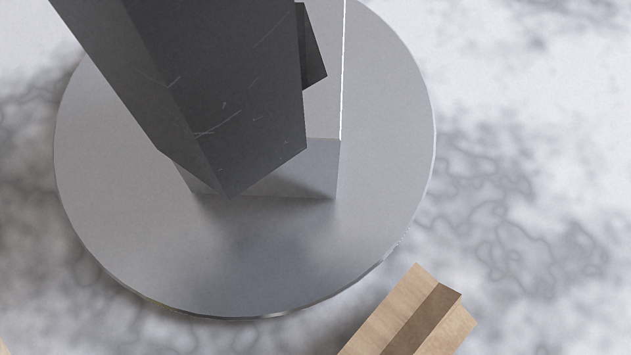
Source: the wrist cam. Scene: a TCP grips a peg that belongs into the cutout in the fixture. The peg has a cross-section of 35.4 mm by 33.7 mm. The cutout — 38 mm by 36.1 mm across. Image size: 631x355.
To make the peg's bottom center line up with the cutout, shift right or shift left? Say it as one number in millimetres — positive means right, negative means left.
10
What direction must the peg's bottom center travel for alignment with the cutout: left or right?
right
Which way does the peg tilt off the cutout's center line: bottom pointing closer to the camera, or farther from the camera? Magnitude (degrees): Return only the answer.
farther, 1°
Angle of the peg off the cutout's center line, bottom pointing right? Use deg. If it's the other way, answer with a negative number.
1
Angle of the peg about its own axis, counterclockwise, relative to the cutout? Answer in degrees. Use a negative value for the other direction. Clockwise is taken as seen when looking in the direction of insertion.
3
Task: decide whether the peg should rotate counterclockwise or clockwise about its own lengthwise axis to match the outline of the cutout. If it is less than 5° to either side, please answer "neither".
neither
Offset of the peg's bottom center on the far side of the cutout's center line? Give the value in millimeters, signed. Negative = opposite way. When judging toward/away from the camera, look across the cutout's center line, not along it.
-21
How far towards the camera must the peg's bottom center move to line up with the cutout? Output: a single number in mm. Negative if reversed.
-21
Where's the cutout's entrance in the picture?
(255, 52)
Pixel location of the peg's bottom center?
(233, 126)
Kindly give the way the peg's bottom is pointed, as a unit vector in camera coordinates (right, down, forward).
[0.03, 0.33, 0.94]
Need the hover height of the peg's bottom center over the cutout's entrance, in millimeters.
4 mm
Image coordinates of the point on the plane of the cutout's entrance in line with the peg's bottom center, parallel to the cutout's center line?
(235, 133)
